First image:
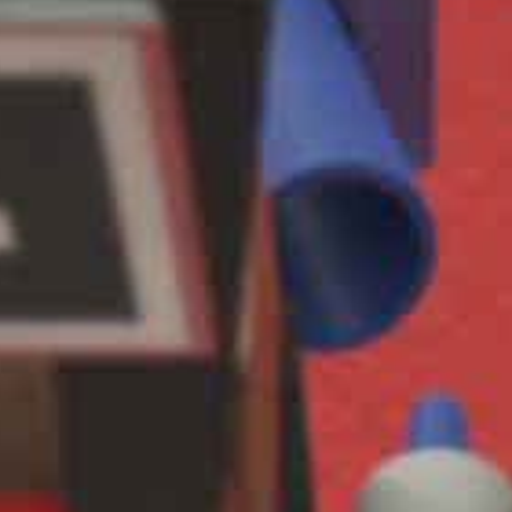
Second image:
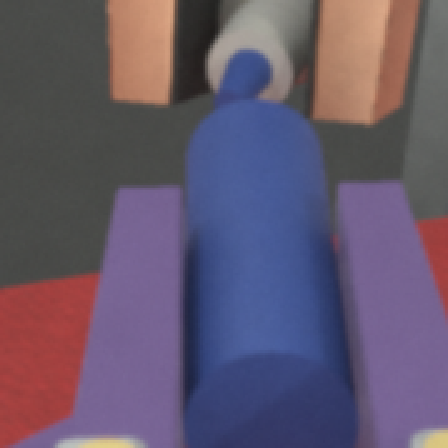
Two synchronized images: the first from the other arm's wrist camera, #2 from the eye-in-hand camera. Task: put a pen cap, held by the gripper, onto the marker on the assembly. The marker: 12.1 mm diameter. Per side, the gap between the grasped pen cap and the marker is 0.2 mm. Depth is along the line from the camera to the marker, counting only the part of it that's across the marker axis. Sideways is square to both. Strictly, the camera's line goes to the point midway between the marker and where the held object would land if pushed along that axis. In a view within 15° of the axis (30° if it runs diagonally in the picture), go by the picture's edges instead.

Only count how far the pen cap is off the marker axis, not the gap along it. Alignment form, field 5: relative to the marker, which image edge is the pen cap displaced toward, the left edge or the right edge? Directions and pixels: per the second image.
Right edge
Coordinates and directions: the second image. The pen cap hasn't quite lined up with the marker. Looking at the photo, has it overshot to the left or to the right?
It has overshot to the right.
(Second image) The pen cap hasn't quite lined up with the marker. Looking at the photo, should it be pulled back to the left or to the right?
It should be pulled back to the left.
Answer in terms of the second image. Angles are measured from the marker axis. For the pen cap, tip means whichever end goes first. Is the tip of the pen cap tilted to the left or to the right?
The tip is tilted to the left.
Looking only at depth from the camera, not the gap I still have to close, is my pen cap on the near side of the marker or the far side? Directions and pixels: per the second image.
It's on the near side.
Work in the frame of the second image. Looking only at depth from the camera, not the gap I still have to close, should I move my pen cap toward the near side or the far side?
Toward the far side.
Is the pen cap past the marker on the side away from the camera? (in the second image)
No
